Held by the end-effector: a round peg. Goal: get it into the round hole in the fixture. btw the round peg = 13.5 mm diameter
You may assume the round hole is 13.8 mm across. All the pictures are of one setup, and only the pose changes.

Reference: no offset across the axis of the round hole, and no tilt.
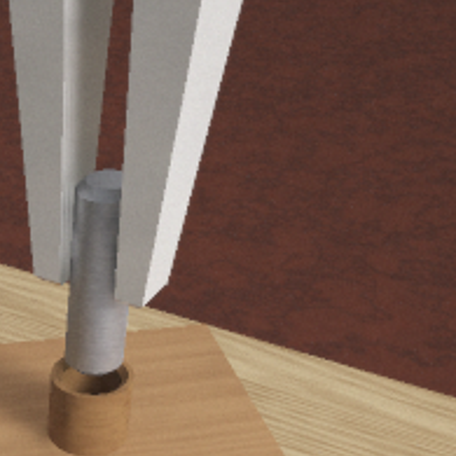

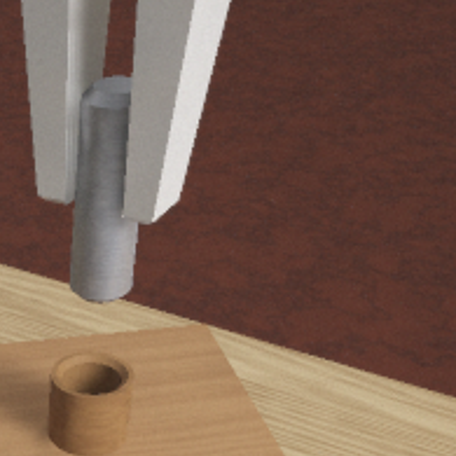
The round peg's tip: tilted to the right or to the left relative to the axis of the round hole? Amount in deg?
0.0 degrees
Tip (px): (99, 292)

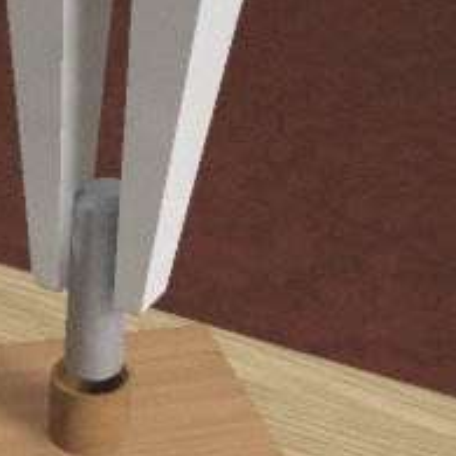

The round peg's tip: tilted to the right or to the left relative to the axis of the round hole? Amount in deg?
Right, 0.1 degrees
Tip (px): (91, 370)

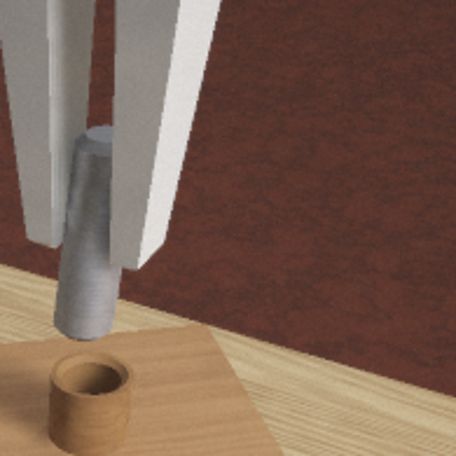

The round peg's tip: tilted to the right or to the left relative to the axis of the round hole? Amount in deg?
Left, 3.1 degrees
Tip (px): (81, 330)

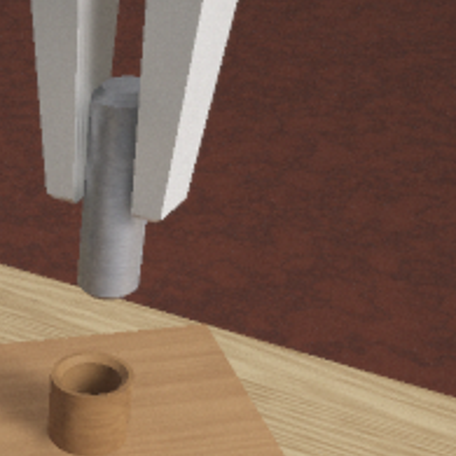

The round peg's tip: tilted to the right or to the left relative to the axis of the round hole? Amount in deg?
Left, 0.2 degrees
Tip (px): (107, 289)

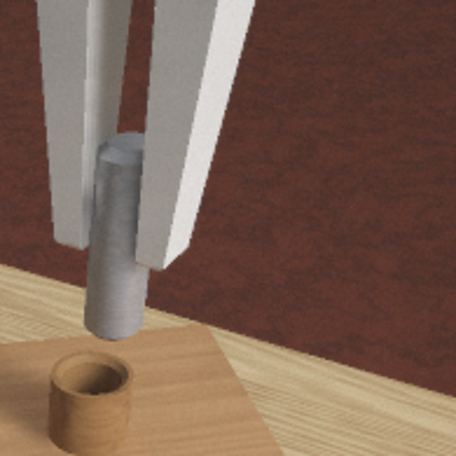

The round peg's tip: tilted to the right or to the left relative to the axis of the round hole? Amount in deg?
Left, 0.1 degrees
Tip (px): (112, 329)

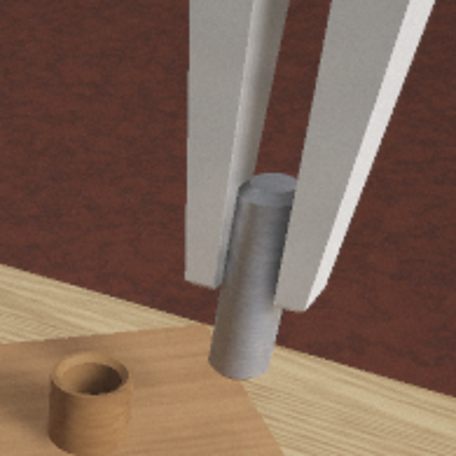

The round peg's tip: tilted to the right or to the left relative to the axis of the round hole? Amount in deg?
0.0 degrees
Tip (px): (237, 368)
